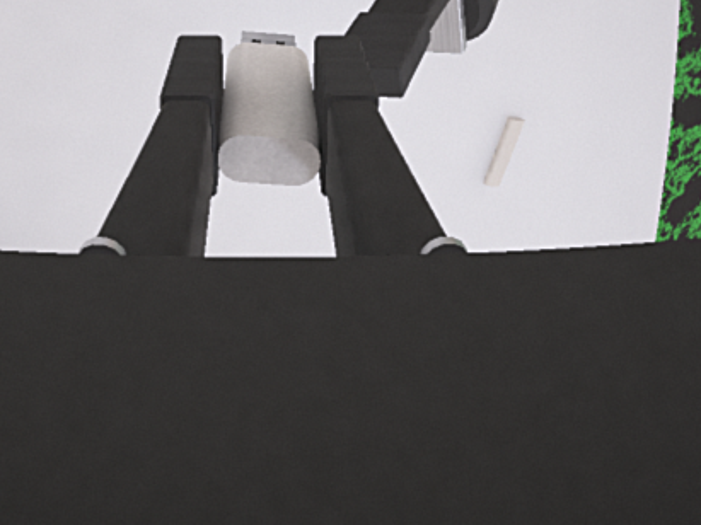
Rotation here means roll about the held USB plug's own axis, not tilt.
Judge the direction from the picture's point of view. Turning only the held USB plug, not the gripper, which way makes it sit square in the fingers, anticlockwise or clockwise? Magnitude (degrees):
5° anticlockwise
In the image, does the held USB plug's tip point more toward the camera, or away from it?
away
